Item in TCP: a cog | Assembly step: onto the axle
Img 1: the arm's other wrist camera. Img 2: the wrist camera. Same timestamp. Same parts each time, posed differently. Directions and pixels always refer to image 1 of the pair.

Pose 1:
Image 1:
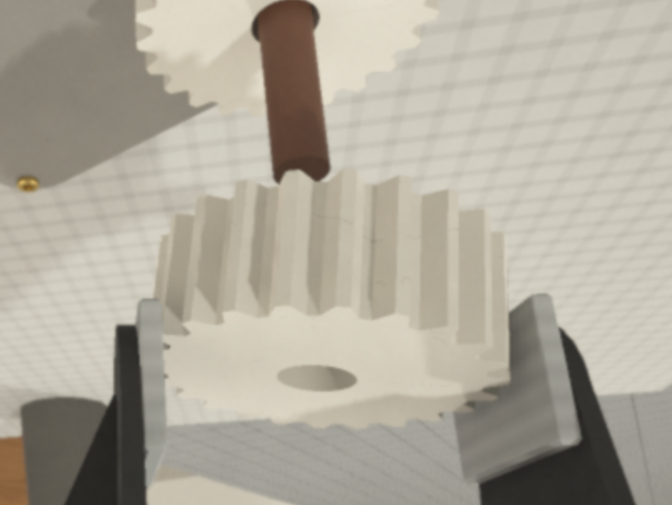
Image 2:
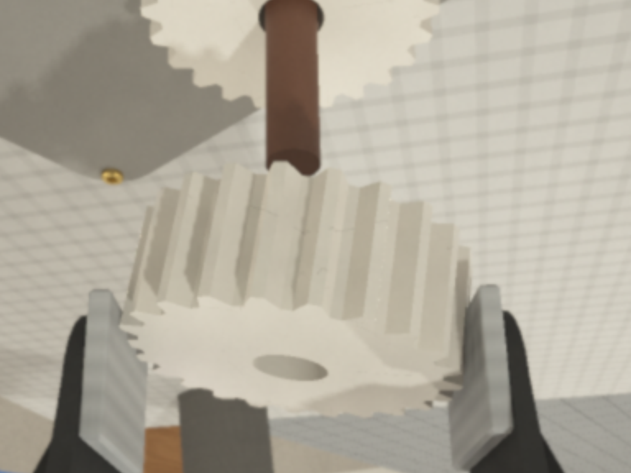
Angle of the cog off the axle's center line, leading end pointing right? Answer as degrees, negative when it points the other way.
9
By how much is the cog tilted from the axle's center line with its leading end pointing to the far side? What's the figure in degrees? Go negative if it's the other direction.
3
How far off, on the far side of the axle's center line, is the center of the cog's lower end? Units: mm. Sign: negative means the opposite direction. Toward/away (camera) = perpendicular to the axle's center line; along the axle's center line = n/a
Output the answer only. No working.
1.3
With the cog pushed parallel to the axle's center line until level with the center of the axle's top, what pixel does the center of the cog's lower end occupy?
[313, 175]
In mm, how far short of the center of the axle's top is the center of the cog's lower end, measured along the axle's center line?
12.6 mm

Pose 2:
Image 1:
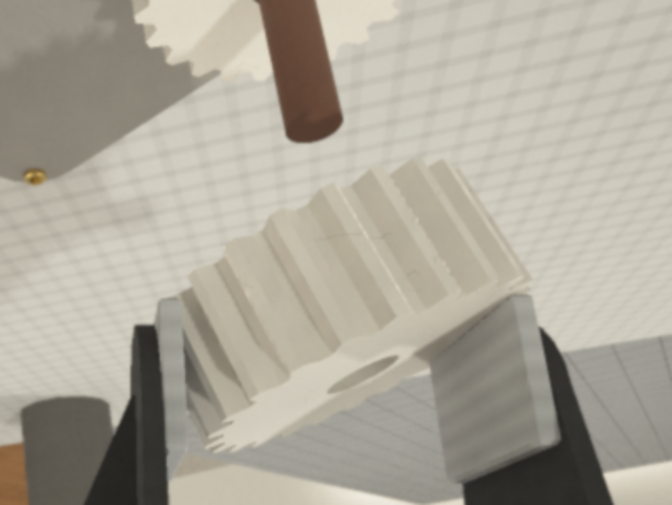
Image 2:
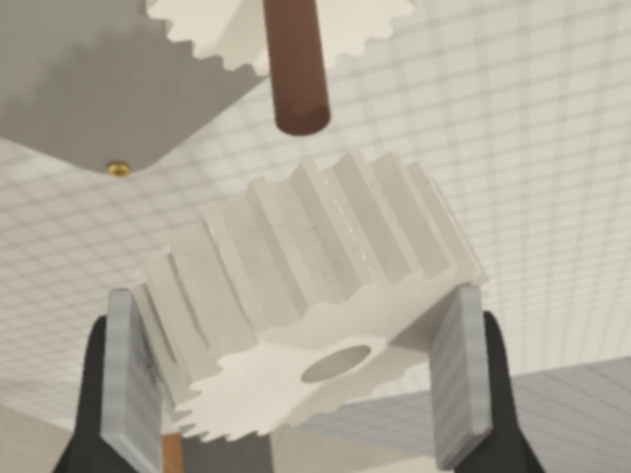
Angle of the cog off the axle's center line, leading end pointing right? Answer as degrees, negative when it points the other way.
-16
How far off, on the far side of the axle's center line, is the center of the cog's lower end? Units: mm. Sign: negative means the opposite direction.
2.4
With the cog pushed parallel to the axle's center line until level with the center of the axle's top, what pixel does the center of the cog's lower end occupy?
[278, 146]
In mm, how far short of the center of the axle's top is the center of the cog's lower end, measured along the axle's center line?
17.8 mm

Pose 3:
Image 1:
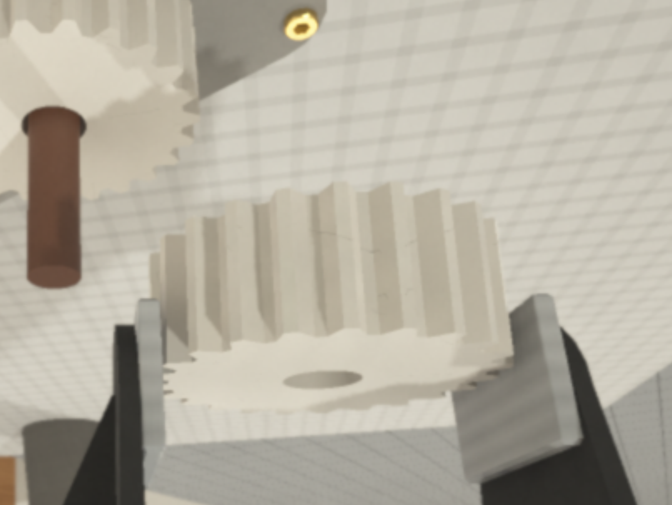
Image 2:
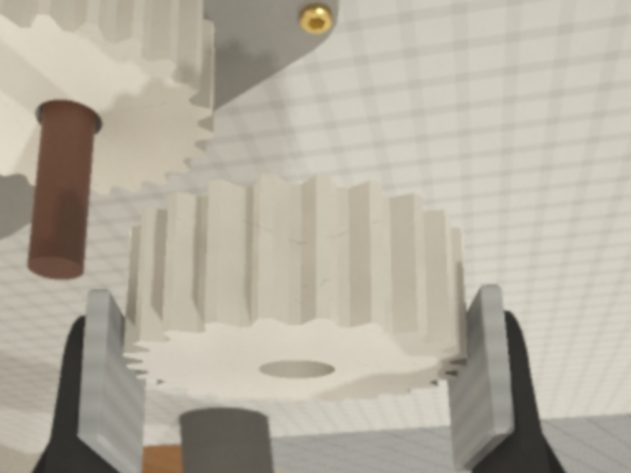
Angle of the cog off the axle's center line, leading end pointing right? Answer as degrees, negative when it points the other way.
2
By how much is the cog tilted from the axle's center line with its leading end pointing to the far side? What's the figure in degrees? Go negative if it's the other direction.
-4
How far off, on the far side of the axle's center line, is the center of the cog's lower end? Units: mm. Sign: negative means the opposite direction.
-3.3
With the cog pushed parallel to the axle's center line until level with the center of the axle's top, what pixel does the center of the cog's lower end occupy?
[312, 248]
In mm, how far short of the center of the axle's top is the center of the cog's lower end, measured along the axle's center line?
1.7 mm

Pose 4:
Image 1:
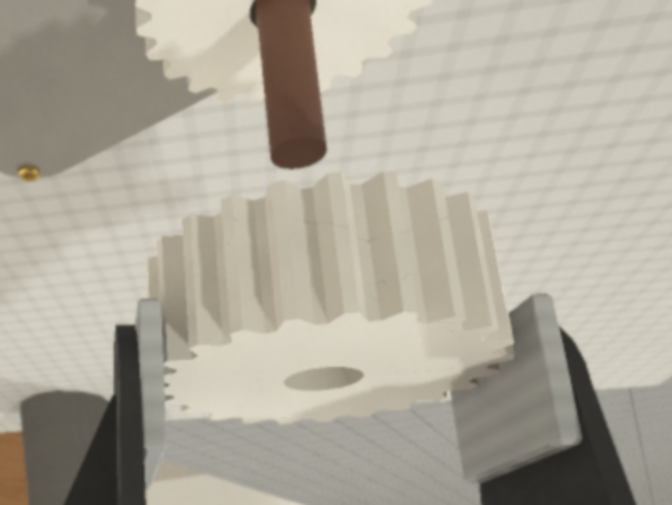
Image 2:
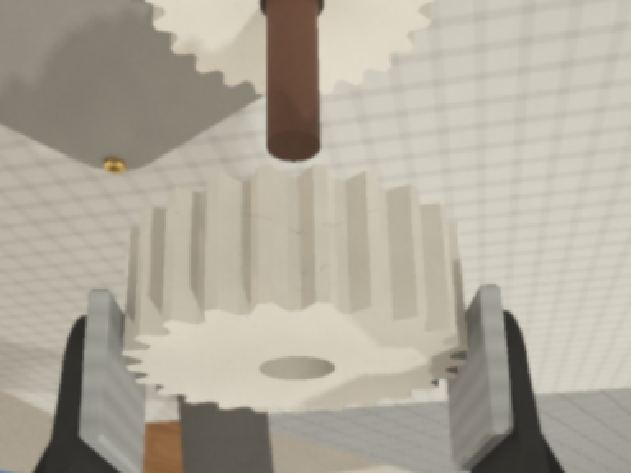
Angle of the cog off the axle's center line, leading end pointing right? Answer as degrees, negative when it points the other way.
0
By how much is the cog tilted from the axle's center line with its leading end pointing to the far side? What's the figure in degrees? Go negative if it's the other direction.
0
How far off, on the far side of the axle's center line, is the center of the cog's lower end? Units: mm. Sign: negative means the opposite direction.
0.0
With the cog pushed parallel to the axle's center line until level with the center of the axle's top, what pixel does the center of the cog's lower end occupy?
[298, 154]
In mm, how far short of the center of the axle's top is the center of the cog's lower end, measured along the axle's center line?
15.7 mm

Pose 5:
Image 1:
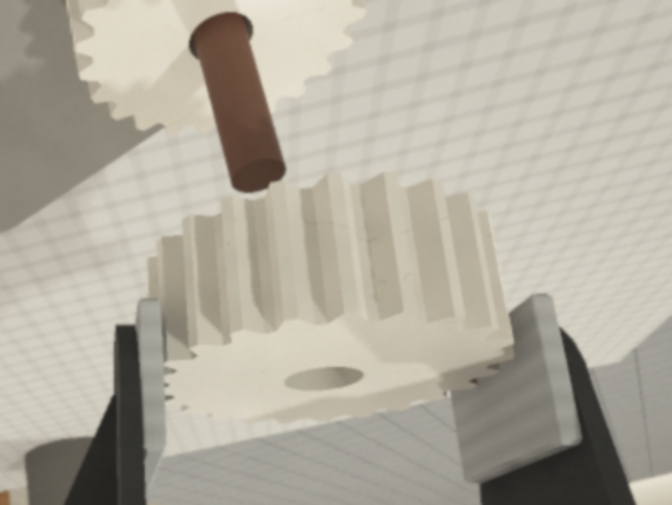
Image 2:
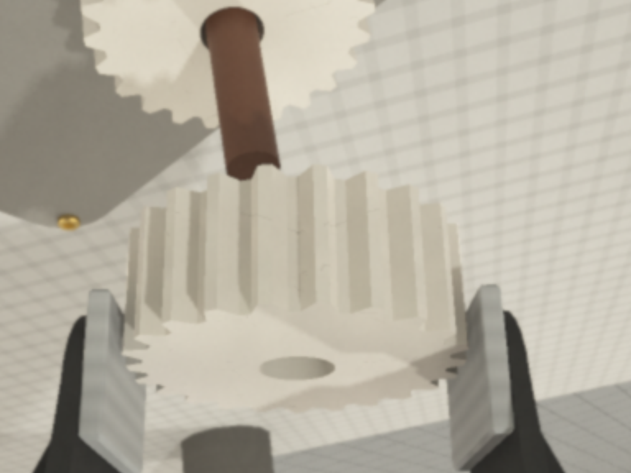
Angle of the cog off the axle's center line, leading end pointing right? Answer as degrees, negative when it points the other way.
9
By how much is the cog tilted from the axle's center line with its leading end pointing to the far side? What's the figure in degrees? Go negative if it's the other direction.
-1
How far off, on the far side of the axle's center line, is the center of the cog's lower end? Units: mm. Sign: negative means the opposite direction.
1.5
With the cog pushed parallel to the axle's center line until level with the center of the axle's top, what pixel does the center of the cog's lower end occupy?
[284, 174]
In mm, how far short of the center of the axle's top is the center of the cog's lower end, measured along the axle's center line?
13.4 mm
